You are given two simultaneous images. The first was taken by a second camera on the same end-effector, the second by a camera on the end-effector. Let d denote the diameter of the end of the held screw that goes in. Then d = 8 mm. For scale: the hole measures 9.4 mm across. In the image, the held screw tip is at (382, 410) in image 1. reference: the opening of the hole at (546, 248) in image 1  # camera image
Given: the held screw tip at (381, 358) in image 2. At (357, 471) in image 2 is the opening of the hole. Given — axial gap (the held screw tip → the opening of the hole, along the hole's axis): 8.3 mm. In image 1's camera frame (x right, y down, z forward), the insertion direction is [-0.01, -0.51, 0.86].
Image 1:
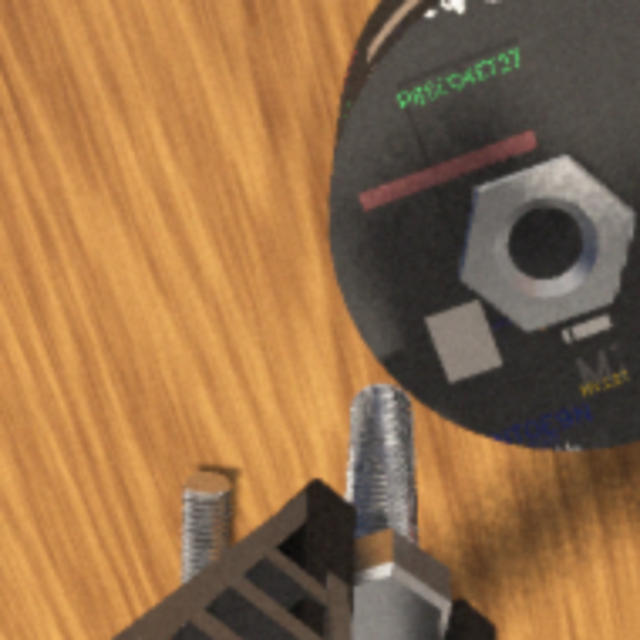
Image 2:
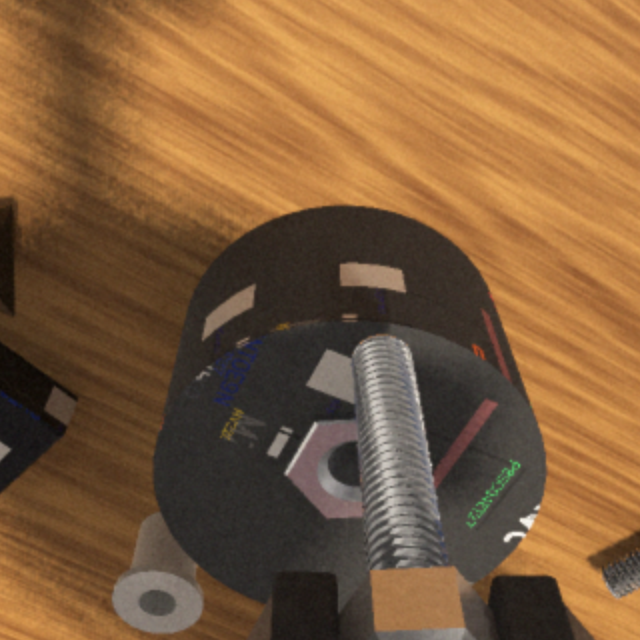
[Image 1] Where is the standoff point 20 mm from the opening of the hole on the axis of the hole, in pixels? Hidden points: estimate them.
(563, 308)
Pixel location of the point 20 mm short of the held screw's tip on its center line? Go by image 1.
(381, 487)
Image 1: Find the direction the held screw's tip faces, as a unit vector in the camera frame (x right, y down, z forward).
[-0.01, -0.51, 0.86]
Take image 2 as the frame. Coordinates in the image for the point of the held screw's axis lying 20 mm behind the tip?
(394, 459)
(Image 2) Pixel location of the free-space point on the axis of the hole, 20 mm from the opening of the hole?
(364, 571)
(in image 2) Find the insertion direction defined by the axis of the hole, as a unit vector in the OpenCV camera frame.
[0.04, -0.51, 0.86]
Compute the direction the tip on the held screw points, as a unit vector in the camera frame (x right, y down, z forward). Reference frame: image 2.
[0.04, -0.51, 0.86]
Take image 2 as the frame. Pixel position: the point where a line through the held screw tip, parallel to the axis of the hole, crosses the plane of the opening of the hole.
(377, 324)
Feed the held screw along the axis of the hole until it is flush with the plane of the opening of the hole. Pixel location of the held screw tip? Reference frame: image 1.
(382, 383)
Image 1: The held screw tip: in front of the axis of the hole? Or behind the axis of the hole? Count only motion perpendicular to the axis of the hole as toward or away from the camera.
behind
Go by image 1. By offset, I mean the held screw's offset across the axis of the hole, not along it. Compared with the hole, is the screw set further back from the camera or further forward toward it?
Further back
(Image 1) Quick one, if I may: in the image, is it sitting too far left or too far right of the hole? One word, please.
left
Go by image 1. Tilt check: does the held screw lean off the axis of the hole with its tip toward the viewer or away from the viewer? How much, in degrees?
0 degrees
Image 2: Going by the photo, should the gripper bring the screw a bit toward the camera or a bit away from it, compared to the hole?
A bit away from the camera, 26.6 mm.
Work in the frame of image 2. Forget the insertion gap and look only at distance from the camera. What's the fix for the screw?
Move it away from the camera.
